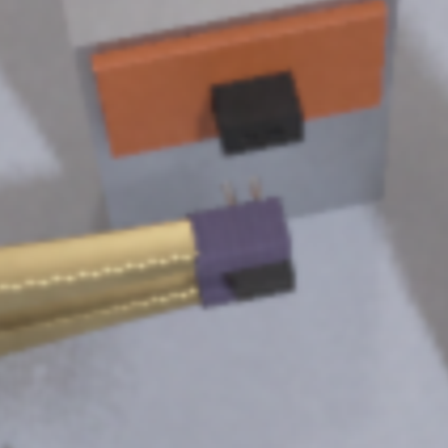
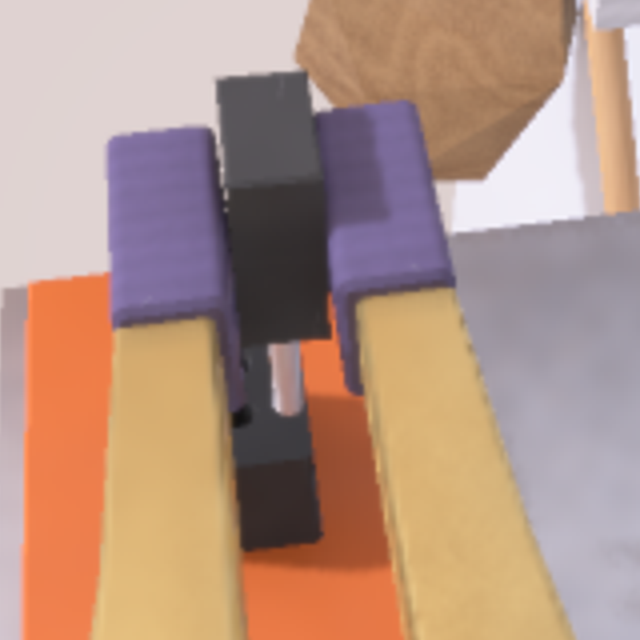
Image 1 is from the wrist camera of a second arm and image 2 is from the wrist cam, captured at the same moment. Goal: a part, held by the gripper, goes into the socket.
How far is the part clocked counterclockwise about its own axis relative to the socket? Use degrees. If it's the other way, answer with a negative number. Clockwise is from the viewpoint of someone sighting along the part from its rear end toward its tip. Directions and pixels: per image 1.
0
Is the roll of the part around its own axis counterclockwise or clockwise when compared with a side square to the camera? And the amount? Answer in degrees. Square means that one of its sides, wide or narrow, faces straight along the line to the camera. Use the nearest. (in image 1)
Unclear from this view: somewhere between 16 deg clockwise and 36 deg counterclockwise. A closer look or another angle would help.
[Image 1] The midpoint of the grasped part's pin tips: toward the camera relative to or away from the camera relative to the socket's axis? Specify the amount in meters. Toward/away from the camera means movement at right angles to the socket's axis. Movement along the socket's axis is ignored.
away, 0.0035 m
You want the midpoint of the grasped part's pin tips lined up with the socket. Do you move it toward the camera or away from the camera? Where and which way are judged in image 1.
toward
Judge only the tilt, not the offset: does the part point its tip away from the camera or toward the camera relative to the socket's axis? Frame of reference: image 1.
toward
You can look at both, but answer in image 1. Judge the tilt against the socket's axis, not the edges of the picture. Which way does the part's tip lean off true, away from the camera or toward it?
Toward
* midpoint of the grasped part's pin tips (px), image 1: (240, 181)
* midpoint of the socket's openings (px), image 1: (263, 135)
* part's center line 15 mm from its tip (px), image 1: (257, 251)
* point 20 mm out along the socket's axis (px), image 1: (286, 226)
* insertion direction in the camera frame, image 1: [-0.21, -0.86, 0.47]
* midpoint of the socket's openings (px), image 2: (233, 388)
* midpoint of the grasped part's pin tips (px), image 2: (285, 378)
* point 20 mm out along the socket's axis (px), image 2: (202, 190)
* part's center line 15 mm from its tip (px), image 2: (274, 222)
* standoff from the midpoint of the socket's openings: 0.0065 m
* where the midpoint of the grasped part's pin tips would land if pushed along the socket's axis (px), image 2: (293, 438)
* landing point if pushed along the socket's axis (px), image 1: (233, 152)
